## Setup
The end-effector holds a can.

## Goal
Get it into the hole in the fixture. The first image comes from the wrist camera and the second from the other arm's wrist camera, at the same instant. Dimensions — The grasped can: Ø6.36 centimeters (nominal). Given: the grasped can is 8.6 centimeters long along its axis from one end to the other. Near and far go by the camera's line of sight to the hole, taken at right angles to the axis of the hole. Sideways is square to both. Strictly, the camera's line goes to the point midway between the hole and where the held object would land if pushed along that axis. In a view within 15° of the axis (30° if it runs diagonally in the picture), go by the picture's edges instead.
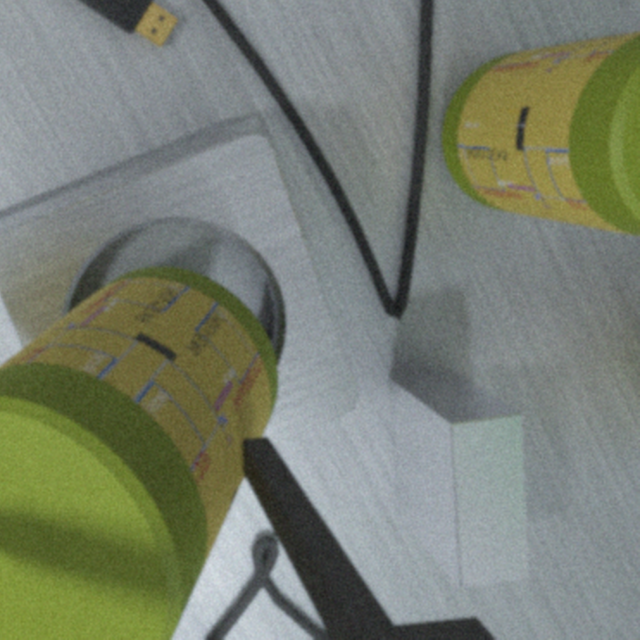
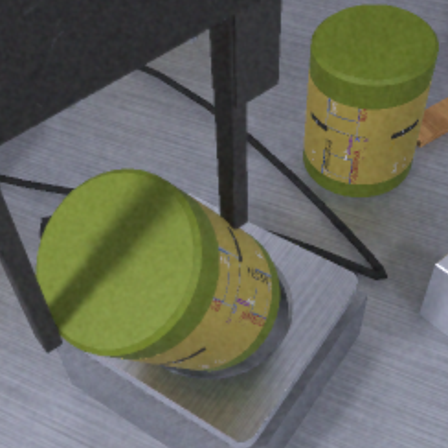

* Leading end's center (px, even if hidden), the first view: [175, 362]
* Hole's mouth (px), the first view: [174, 329]
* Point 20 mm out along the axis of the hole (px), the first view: [185, 349]
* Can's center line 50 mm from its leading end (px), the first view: [105, 449]
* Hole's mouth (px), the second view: [209, 305]
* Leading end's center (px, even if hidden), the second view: [210, 297]
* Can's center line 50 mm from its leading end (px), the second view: [159, 277]
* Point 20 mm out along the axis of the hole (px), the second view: [207, 279]
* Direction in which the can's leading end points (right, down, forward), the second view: [0.43, 0.17, 0.88]
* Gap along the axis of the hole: 15.3 mm
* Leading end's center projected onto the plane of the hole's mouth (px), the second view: [212, 316]
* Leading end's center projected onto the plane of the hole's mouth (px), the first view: [167, 346]

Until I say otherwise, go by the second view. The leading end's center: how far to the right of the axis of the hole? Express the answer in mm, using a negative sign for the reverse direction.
0.8

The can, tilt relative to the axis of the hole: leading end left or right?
Right

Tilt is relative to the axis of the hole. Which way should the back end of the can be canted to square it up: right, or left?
It should be canted right.

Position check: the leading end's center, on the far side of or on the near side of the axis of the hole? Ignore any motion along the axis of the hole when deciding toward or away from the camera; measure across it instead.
Near side

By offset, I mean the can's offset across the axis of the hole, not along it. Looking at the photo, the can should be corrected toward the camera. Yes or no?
No

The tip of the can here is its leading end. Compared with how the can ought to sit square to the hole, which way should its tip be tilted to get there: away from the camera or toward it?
Toward it

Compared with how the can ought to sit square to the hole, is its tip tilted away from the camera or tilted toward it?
Away from the camera
